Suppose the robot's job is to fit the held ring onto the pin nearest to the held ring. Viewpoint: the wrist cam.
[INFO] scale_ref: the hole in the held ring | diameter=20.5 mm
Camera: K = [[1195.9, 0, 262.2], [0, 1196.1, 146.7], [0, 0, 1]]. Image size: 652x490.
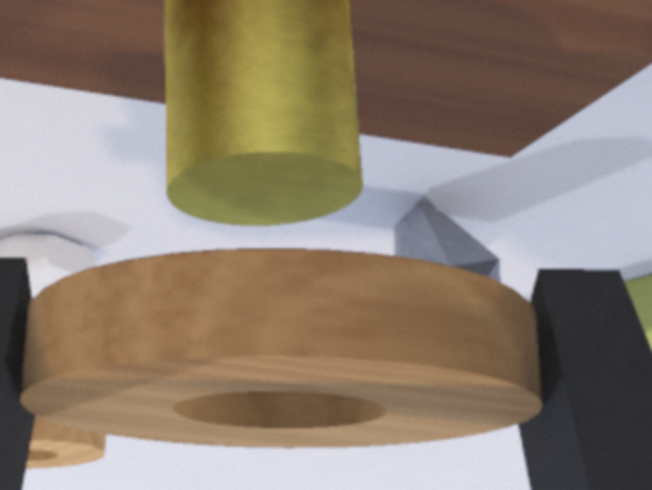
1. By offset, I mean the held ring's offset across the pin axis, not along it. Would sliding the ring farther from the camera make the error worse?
Yes
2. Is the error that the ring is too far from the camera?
Yes
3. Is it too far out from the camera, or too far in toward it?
Too far out from the camera, 2.9 mm.
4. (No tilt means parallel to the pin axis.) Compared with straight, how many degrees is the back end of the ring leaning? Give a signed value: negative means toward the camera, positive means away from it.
+2°
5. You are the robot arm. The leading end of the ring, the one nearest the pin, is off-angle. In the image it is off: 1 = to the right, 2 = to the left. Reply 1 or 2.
1
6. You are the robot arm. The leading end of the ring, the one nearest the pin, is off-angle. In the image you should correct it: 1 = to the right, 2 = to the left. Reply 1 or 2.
2
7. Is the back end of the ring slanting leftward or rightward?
It slants leftward.
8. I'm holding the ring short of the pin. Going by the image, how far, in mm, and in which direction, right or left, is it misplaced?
1.0 mm, right
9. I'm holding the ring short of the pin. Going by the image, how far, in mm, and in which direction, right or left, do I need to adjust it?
1.0 mm, left
